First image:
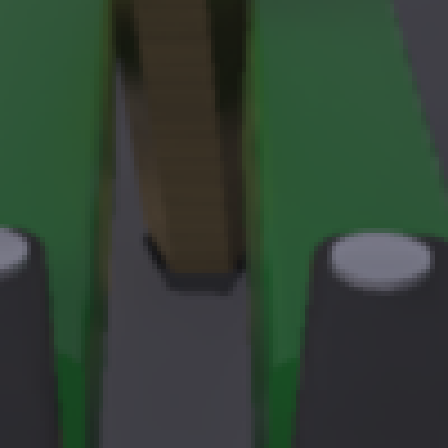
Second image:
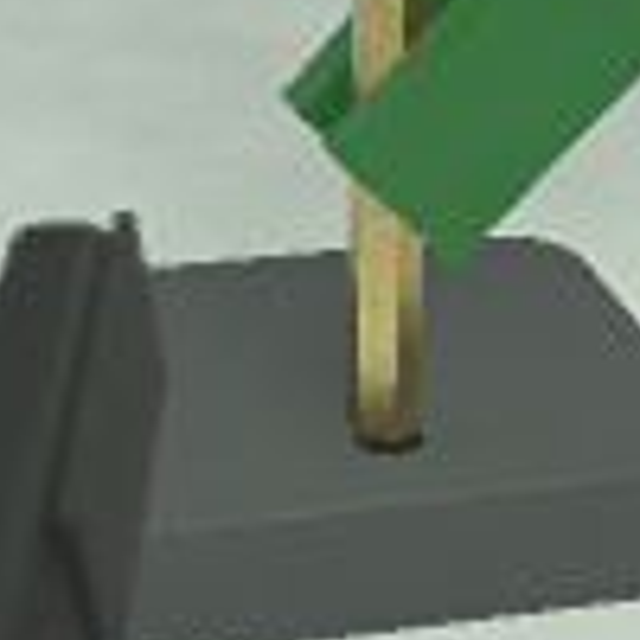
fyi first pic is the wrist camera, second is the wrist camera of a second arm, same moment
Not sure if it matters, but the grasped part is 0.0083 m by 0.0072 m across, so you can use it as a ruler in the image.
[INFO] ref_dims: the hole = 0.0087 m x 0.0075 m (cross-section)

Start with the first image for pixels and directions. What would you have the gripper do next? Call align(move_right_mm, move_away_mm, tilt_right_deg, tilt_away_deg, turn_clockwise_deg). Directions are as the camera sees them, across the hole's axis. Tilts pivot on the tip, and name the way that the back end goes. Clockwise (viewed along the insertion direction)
align(0.0, -0.8, 3, 0, 2)
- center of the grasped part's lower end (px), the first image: (202, 224)
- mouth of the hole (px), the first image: (201, 243)
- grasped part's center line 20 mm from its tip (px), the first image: (191, 129)
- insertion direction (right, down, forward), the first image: [0.03, 0.47, 0.88]
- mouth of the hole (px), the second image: (389, 439)
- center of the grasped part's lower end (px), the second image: (382, 423)
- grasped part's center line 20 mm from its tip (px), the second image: (385, 262)
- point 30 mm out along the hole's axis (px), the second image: (391, 189)
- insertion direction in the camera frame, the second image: [-0.02, 0.88, 0.47]
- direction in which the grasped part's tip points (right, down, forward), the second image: [-0.03, 0.86, 0.51]
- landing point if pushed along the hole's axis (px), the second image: (382, 440)
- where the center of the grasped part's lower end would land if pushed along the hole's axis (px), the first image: (201, 233)
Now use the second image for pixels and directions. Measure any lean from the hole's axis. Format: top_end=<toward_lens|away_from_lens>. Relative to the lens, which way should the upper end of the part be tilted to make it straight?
top_end=away_from_lens
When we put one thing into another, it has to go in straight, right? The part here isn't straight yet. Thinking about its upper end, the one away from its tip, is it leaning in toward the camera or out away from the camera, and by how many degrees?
In toward the camera, 3 degrees.
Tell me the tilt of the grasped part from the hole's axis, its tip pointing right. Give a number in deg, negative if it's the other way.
0
